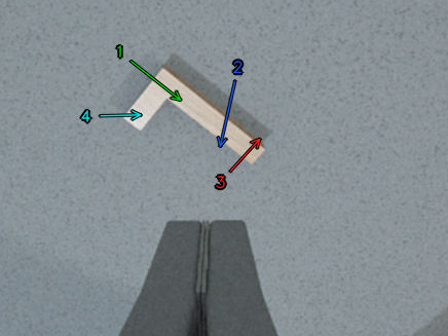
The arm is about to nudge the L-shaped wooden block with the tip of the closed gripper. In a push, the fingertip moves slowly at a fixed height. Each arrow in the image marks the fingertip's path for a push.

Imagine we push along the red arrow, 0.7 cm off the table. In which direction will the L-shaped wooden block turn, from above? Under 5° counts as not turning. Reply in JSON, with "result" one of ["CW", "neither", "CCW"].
{"result": "CCW"}
